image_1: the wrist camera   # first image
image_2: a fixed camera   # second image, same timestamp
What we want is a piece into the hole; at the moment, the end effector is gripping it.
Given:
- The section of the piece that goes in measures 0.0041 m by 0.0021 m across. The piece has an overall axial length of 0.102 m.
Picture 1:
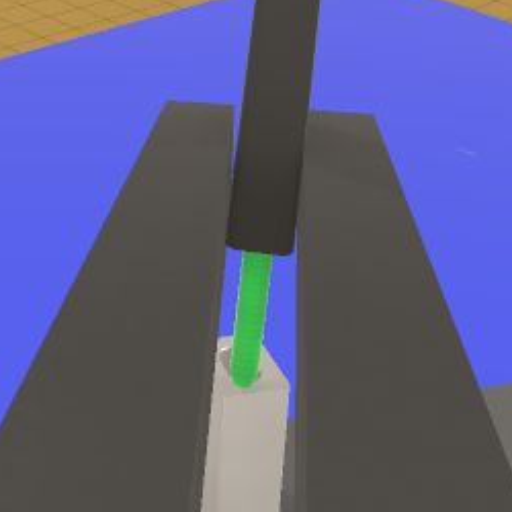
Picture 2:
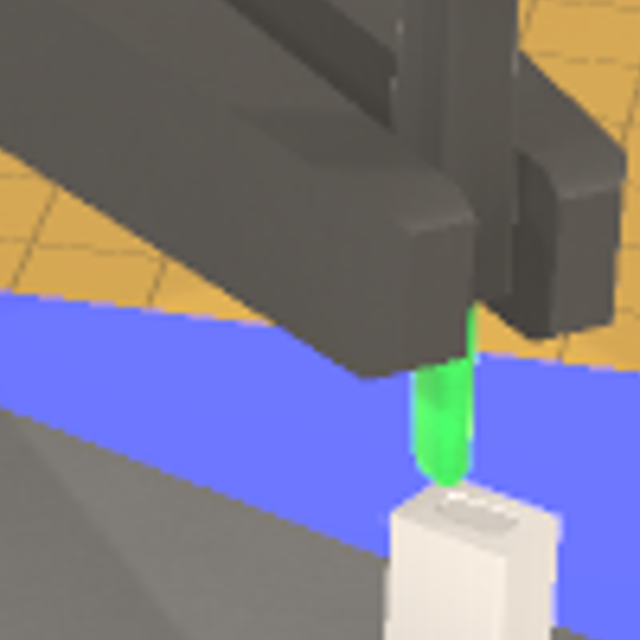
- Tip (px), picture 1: x=243, y=376
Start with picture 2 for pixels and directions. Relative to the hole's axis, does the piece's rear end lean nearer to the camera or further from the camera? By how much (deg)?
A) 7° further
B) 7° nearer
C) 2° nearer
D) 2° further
C
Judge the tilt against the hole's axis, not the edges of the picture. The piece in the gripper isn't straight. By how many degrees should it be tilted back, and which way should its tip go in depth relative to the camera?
2°, tip toward the camera
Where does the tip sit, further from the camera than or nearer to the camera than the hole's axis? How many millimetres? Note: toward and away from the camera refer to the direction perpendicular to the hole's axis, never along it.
Further, 2 mm
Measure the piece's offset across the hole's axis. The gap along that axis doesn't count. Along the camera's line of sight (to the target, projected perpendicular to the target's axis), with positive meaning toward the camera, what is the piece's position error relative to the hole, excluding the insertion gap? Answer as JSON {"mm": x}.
{"mm": -2}
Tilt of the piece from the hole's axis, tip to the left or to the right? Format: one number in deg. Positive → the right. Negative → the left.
1
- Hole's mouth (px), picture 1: x=239, y=363
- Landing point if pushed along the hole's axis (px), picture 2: x=439, y=490
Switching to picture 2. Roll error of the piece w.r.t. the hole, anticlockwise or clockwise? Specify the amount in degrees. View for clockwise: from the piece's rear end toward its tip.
Clockwise, 24°
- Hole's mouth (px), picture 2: x=476, y=515
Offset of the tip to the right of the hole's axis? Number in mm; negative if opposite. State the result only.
-2
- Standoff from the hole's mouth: 1 mm
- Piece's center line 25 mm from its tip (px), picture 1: x=279, y=64
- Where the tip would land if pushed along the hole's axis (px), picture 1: x=242, y=388
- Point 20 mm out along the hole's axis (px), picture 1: x=256, y=126
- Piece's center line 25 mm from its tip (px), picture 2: x=456, y=55
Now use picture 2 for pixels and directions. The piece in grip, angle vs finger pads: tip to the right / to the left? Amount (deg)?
Right, 3°
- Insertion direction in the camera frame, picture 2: [-0.03, 0.85, 0.53]
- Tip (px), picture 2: x=440, y=472
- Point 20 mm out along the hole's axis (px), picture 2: x=498, y=178
